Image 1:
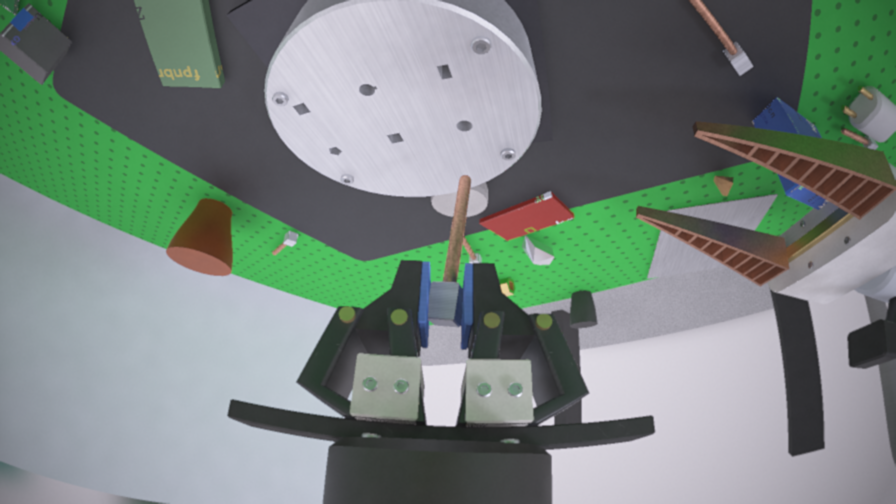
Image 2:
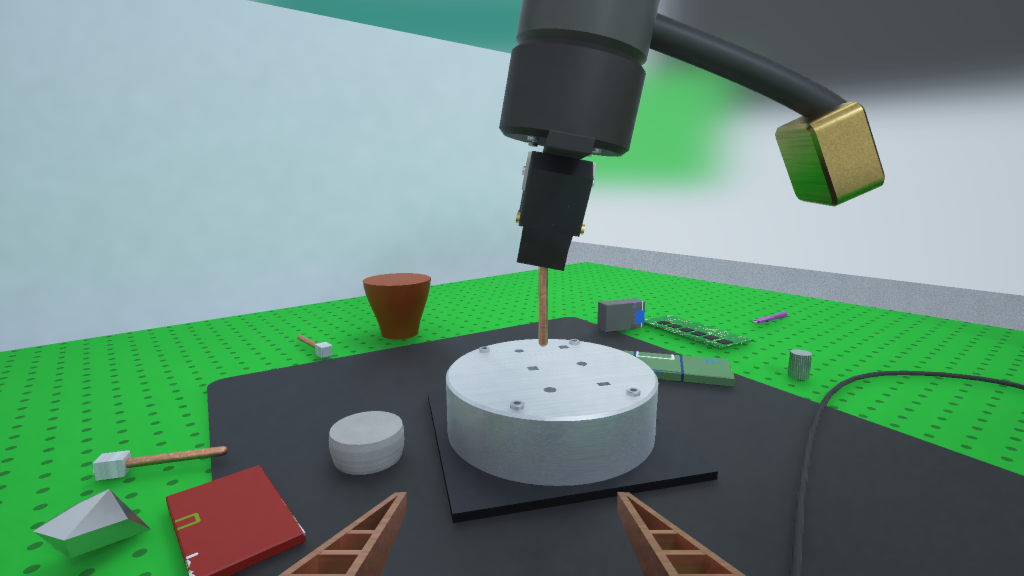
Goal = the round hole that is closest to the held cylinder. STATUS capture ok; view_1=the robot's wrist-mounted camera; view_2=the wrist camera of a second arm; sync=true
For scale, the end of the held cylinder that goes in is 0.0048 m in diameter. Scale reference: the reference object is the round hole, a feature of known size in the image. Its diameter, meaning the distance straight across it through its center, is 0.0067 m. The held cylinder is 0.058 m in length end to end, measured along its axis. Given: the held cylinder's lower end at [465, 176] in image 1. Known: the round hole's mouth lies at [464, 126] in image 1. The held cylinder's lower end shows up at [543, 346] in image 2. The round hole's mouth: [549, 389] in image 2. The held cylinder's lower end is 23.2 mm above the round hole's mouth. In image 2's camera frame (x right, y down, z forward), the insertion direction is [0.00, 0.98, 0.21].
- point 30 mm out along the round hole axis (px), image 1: [464, 185]
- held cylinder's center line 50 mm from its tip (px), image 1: [446, 301]
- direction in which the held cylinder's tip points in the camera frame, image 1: [0.16, -0.89, 0.42]
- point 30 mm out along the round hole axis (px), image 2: [550, 332]
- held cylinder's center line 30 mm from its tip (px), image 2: [543, 286]
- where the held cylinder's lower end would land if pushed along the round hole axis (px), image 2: [542, 390]
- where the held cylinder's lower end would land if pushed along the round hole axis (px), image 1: [466, 132]
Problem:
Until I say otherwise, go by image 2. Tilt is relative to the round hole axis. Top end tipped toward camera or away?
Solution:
away
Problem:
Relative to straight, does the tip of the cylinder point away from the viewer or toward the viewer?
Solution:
toward
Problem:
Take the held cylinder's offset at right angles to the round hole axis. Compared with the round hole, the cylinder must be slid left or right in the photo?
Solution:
Right
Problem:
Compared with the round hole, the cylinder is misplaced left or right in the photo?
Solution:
Left
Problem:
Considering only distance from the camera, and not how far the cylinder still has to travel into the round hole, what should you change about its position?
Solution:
Move it farther from the camera
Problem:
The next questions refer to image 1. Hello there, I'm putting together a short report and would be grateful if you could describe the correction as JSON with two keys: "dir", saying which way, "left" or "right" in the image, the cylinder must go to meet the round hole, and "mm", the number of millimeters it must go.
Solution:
{"dir": "left", "mm": 1}
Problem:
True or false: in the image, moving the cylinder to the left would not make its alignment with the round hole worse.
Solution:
True
